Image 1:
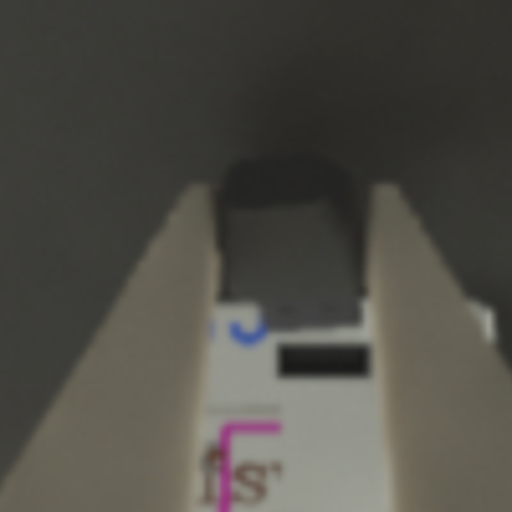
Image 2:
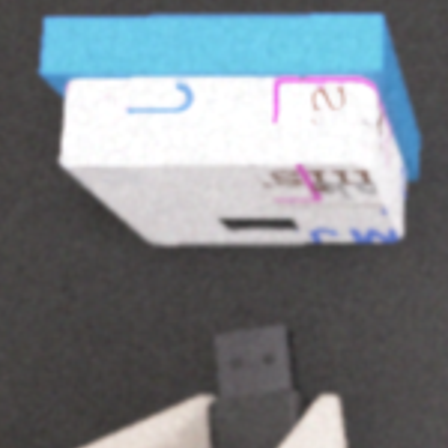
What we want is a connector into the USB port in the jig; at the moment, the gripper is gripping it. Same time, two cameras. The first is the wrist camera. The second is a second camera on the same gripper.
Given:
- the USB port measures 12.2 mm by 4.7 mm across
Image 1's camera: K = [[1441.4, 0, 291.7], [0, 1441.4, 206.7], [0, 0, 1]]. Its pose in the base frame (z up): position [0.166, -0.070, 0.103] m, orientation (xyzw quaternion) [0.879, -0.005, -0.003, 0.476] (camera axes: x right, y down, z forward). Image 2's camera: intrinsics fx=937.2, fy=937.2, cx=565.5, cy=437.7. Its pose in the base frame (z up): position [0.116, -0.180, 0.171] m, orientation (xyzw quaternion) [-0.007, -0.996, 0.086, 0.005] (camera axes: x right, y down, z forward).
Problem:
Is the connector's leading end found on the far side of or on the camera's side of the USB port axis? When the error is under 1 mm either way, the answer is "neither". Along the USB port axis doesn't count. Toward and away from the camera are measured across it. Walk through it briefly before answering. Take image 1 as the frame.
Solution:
Image 1: tip at (314, 315), USB port at (323, 360)
Image 2: tip at (253, 332), USB port at (259, 223)
Let g be the gap along the axis, d the offset away from image 1's camera, and s the offset to the right in image 1
s ≈ -1.3 mm
In image 1 it looks 5.6 mm out along the axis: 0.45 g + 0.89 d + 0.01 s = 5.6
In image 2 it looks 18.1 mm out along the axis: 0.93 g + 0.36 d + 0.11 s = 18.1
Solving: g = 21.4 mm, d = -4.5 mm
Answer: Camera's side
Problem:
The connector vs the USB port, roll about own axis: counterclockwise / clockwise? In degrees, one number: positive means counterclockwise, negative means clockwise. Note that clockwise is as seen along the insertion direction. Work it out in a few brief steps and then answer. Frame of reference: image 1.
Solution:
Across its tip, its midline runs from (266, 318) to (362, 311)
Matched to the USB port, that would run from (266, 318) to (362, 311)
So it's rolled about 0°
Answer: 0
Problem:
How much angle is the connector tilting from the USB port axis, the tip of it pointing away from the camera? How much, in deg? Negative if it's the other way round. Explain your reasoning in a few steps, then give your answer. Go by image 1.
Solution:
Tip at (314, 315)
20 mm back along its center line: (290, 230)
If it were straight, that would be at (314, 228)
The difference has a component of 0.9 px towards the camera
At about 7.57 px/mm, that's 0.9 / 7.57 = 0.1 mm
Its back end leans asin(0.1 / 20) = 0° that way
Answer: 0
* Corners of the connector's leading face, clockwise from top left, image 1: (266, 302), (362, 295), (363, 328), (266, 334)
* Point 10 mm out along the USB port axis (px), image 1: (324, 326)
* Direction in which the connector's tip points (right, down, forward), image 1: [0.15, 0.54, 0.83]
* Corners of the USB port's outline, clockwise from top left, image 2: (220, 218), (289, 218), (297, 228), (229, 229)
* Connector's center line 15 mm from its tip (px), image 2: (262, 417)
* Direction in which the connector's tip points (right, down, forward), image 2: [-0.15, -0.97, 0.17]
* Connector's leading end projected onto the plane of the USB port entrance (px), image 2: (258, 213)
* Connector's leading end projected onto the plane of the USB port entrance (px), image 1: (314, 391)
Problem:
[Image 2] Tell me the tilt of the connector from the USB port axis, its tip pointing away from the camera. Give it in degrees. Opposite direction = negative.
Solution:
3
